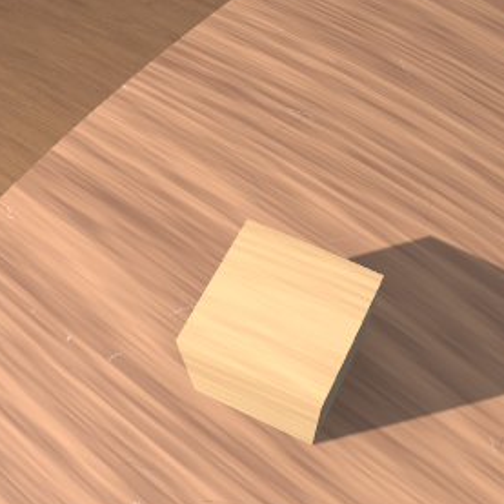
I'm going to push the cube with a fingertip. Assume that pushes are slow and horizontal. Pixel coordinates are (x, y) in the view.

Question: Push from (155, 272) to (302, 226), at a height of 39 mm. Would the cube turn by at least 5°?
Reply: Yes.
